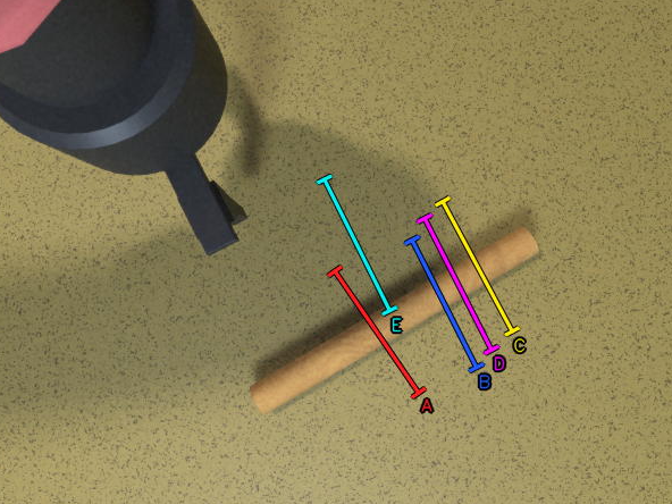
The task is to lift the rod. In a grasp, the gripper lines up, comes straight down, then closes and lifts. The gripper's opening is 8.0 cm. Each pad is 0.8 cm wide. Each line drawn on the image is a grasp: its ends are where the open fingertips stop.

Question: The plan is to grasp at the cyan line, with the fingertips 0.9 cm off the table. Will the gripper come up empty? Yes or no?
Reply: Yes
